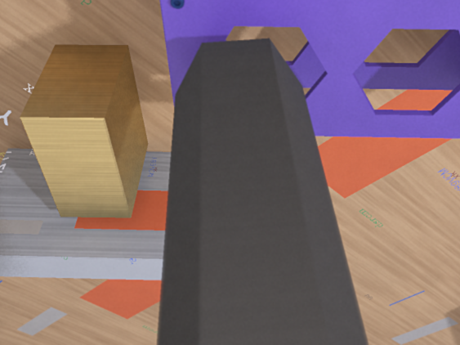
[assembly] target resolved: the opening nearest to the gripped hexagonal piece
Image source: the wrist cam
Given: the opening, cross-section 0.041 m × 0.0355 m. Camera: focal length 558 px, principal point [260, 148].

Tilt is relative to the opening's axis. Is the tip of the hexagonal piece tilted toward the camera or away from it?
away

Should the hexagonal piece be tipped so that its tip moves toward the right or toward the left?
Its tip should move toward the right.

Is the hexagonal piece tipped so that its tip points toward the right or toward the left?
Its tip points toward the left.

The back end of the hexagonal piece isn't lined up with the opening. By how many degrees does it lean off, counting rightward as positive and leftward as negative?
+5°

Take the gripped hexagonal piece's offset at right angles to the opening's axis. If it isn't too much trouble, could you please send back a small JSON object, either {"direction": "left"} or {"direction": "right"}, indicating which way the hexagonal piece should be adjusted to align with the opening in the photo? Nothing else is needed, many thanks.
{"direction": "right"}

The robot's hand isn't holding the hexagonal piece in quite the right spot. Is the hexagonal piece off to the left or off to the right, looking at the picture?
It's off to the left.

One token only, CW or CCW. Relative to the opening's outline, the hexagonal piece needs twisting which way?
CW
